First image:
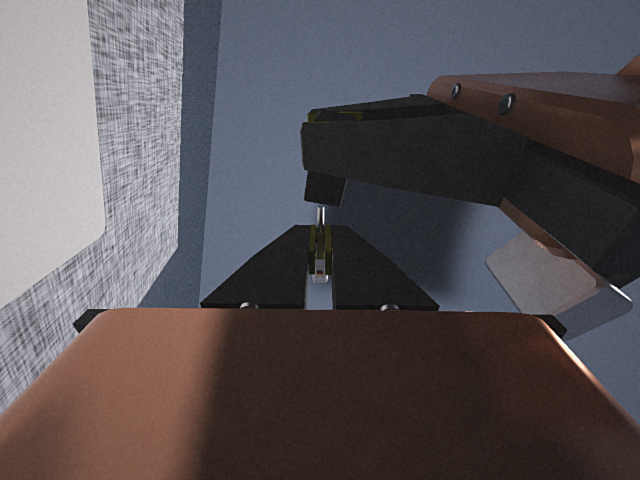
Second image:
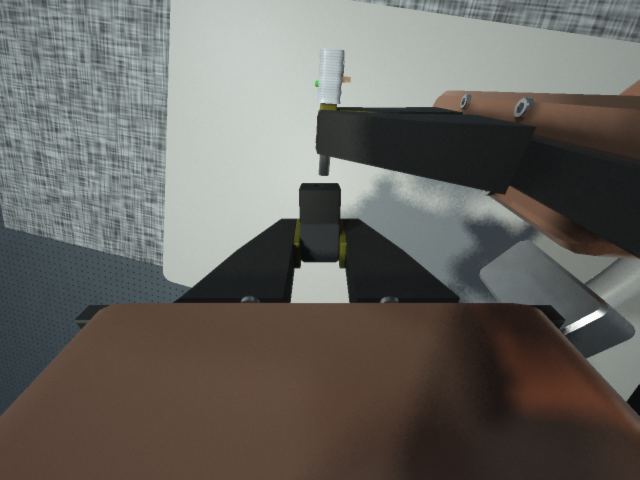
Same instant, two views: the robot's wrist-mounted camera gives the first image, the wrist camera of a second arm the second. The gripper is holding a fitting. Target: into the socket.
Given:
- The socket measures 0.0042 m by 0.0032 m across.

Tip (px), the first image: (320, 206)
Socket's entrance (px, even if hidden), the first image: (322, 195)
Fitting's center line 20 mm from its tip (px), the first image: (320, 247)
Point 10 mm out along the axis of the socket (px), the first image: (318, 217)
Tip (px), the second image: (323, 174)
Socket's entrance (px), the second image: (319, 185)
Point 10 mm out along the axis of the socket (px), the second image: (319, 158)
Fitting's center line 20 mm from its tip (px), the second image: (327, 115)
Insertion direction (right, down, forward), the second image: [0.00, 0.93, 0.38]
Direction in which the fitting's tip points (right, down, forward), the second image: [-0.06, 0.85, 0.52]
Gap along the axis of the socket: 4.0 mm
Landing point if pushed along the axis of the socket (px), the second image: (323, 185)
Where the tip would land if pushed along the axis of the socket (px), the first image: (322, 197)
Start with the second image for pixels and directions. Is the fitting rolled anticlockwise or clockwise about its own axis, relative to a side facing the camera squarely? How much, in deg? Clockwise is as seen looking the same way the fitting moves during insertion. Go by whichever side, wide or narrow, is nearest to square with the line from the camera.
Unclear from this view: somewhere between 40 deg clockwise and 5 deg anticlockwise. I'd look again from closer, or from another side.
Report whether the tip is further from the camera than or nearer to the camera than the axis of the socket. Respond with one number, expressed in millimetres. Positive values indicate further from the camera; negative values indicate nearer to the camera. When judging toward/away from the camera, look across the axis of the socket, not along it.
0.1
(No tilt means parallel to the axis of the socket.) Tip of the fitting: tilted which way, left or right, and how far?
4° to the left
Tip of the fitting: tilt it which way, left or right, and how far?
4° to the right
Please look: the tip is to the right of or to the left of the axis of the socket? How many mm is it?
1.4 mm right
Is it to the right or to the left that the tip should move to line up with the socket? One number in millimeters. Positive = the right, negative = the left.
-1.4
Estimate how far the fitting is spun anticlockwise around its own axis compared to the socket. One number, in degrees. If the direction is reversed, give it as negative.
-2
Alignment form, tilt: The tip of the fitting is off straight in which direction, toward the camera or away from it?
The tip is off straight by 9° away from the camera.
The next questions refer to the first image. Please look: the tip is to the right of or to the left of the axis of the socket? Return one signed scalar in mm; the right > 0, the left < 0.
0.0
